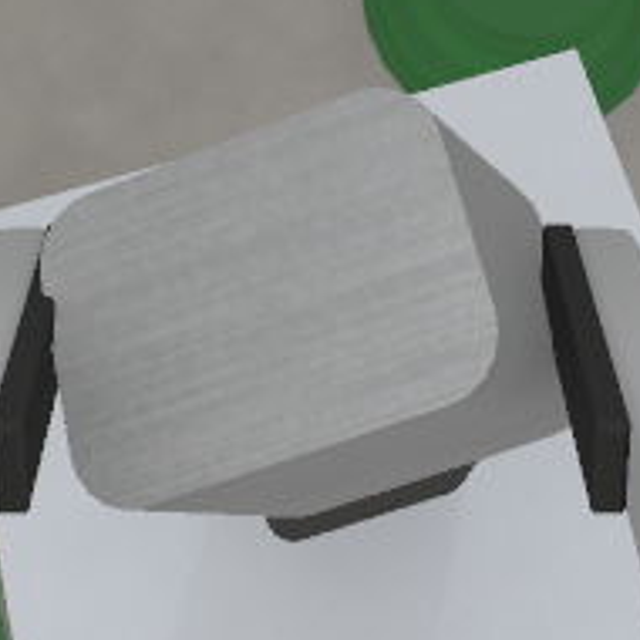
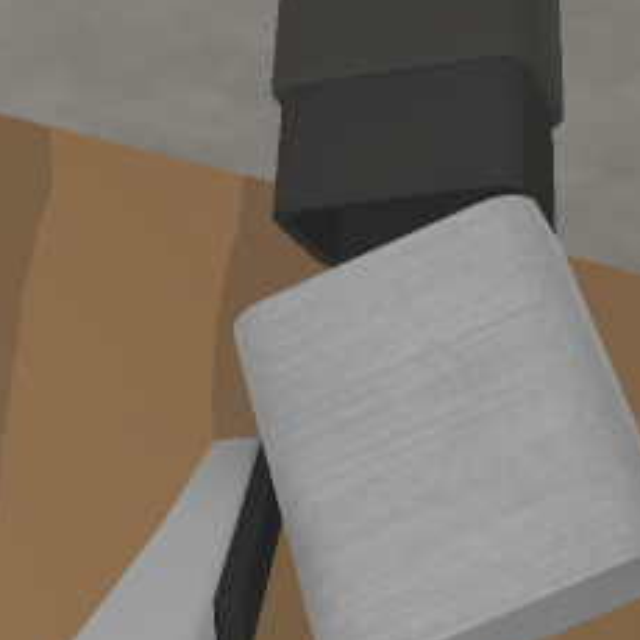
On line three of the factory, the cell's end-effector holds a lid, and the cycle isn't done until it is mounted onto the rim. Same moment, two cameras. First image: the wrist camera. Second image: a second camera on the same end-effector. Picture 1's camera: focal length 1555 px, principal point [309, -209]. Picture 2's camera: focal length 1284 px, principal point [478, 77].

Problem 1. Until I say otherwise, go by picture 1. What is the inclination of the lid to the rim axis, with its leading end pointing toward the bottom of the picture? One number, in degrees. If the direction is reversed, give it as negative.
-3
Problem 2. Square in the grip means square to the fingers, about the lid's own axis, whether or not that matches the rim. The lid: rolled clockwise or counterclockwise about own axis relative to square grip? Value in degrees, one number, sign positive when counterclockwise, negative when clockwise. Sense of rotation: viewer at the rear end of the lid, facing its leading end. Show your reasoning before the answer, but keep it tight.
Across its leading end, its midline runs from [361, 224] to [431, 476]
Square in the fingers, that would run from [392, 218] to [398, 481]
So it's rolled about 15° counterclockwise
=> 15
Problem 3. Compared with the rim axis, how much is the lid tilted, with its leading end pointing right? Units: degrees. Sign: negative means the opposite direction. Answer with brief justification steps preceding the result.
Leading end at [395, 345]
30 mm back along its center line: [270, 297]
If it were straight, that would be at [416, 266]
The difference has a component of 145.9 px left
At about 14.61 px/mm, that's 145.9 / 14.61 = 10.0 mm
Its rear end leans asin(10.0 / 30) = 19° that way, so its leading end points right
=> 19
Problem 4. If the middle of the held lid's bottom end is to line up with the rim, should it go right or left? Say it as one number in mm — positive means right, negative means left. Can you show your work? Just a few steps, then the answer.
Leading end at [395, 345], rim at [379, 318]
Gap along the axis ≈ 7.2 mm
Pushed straight on, it lands at [391, 359]
Its miss has a component of 10.7 px right
Scale that way ≈ 11.16 px/mm
Offset = 10.7 / 11.16 = 1.0 mm
=> -1.0
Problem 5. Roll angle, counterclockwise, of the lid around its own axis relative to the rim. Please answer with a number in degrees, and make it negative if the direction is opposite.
-1
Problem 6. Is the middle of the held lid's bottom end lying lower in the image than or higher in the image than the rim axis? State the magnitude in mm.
lower, 3.5 mm
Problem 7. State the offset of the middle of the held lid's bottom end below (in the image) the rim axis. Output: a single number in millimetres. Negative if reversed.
3.5
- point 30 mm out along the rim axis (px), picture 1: [395, 240]
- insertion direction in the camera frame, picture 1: [0.00, 0.49, 0.87]
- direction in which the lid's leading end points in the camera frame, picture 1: [0.33, 0.41, 0.85]
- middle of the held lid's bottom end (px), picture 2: [403, 286]
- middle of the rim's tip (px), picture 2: [416, 230]
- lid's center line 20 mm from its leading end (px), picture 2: [471, 483]
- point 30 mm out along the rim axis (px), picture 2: [409, 539]
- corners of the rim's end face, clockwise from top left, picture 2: [263, 213], [521, 183], [561, 246], [327, 270]
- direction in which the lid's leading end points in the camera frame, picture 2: [-0.33, -0.80, 0.50]
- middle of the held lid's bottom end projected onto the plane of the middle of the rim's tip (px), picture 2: [405, 217]
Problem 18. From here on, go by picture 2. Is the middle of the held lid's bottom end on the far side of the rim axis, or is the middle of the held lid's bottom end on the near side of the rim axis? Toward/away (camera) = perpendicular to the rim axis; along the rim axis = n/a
near side
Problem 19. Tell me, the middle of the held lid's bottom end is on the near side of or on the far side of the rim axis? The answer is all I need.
near side
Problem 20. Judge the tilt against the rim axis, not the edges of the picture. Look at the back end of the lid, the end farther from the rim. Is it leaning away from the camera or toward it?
Toward it
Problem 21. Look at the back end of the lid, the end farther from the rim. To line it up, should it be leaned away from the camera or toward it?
Away
